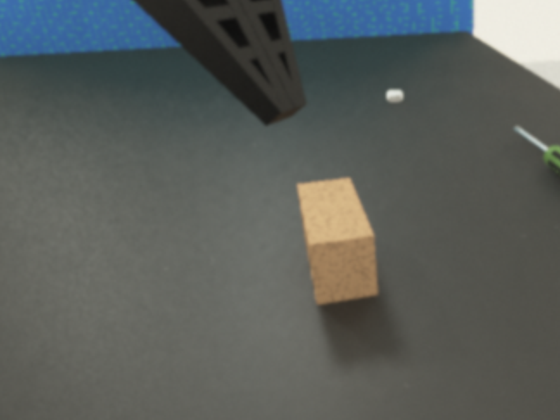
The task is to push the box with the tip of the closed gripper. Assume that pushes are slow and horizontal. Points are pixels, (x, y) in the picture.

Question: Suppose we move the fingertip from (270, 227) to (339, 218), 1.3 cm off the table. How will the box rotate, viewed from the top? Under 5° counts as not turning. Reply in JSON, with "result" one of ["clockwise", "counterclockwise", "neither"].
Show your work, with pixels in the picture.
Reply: In the picture, it goes mostly right.
The center of mass is at (334, 235).
The push's line passes above the center of mass.
Pushing right, above the center of mass, turns it clockwise.
Answer: {"result": "clockwise"}
